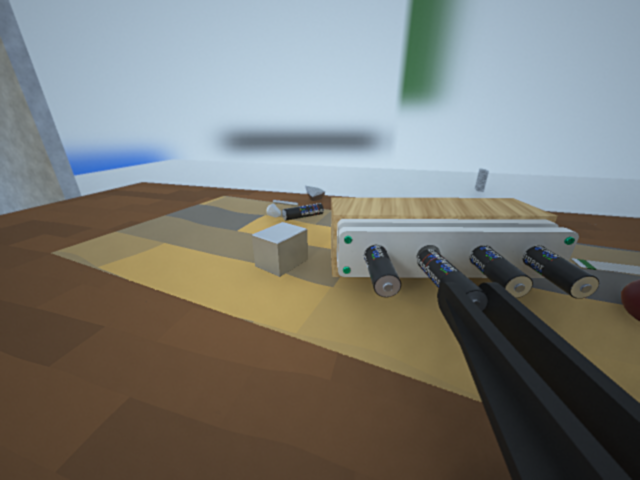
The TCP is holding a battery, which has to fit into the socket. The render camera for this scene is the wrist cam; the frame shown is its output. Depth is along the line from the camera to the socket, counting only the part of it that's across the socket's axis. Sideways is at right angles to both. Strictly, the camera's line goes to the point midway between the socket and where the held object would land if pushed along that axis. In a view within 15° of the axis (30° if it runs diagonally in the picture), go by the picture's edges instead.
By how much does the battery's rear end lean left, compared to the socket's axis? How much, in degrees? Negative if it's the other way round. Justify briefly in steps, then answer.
Tip at (428, 259)
20 mm back along its center line: (442, 273)
If it were straight, that would be at (440, 275)
The difference has a component of 3.0 px right
At about 1.85 px/mm, that's 3.0 / 1.85 = 1.6 mm
Its rear end leans asin(1.6 / 20) = 5° that way, so its tip points left
=> -5

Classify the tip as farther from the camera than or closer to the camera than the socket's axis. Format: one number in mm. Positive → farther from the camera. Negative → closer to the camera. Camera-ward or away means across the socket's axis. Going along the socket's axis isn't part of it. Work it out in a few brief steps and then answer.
Tip at (428, 259), socket at (428, 255)
Gap along the axis ≈ 0.7 mm
Pushed straight in, it lands at (427, 258)
Its miss has a component of 2.4 px farther from the camera
Scale that way ≈ 1.35 px/mm
Offset = 2.4 / 1.35 = 1.8 mm
=> 1.8

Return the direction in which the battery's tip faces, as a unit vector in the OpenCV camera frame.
[-0.03, -0.34, 0.94]

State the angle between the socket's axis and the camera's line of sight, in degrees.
34 degrees

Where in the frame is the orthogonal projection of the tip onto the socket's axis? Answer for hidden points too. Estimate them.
(428, 255)
